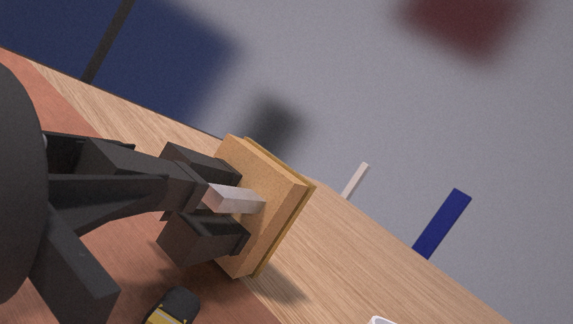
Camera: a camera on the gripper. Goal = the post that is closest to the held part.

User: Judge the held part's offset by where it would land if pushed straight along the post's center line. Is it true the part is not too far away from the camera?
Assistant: No
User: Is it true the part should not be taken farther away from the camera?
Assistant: Yes
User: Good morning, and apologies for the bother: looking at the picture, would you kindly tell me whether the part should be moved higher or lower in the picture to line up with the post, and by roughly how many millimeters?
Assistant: Lower, by 4 mm
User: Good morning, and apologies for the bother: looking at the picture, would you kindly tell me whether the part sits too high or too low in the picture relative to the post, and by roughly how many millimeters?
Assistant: Too high, by 4 mm
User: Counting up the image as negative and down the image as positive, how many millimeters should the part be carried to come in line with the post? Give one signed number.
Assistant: +4 mm
